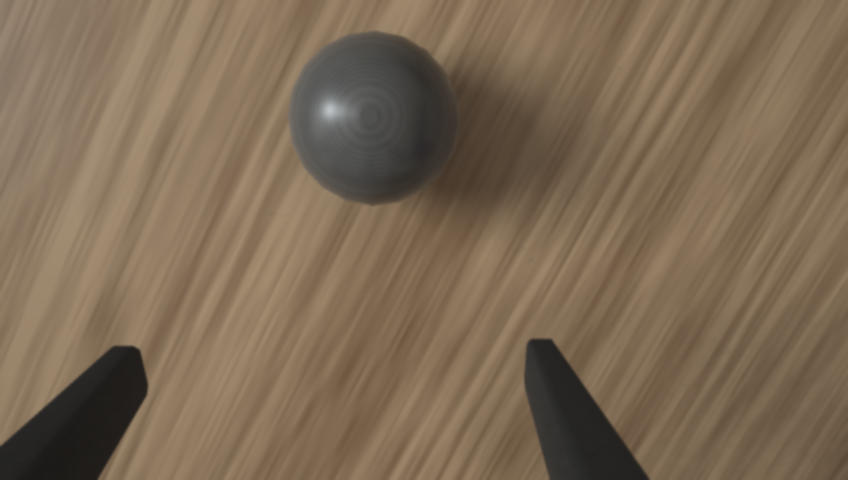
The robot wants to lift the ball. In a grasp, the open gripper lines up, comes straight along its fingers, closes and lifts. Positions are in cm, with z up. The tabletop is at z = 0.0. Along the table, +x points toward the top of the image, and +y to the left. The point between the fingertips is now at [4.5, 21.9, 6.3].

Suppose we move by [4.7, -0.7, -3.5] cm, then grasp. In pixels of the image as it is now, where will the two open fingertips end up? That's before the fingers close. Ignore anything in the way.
[217, 145] and [529, 142]

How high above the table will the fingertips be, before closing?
2.7 cm

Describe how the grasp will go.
It's held firmly, and lifts cleanly.

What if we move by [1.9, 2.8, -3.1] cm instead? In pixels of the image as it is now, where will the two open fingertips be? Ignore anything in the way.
[82, 254] and [397, 250]

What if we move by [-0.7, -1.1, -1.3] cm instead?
[216, 374] and [558, 368]

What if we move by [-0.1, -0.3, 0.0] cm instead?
[159, 372] and [538, 366]

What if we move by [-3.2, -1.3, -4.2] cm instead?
[259, 421] and [538, 416]

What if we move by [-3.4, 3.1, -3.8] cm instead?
[102, 435] and [389, 429]

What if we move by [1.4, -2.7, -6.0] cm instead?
[314, 252] and [575, 249]
